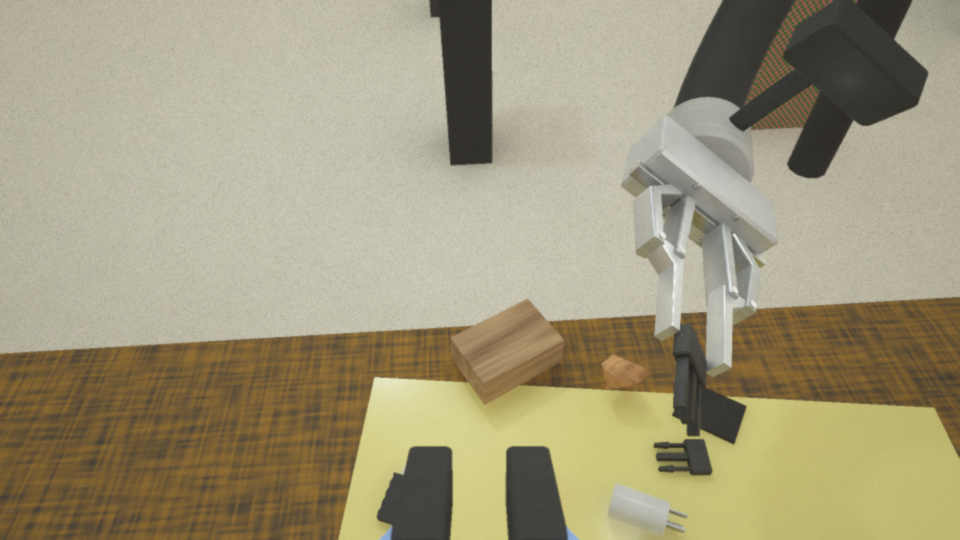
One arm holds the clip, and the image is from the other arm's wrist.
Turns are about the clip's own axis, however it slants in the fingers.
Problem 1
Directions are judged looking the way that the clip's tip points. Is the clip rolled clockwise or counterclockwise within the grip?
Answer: counterclockwise
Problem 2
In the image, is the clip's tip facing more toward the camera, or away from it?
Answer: toward
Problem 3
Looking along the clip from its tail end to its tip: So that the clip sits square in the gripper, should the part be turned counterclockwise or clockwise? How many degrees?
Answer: clockwise, 29°
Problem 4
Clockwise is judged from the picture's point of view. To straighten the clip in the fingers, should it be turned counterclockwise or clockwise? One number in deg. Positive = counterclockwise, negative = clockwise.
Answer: 29
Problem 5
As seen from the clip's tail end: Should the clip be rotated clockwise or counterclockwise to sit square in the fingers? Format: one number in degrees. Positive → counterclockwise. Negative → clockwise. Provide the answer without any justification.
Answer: -29
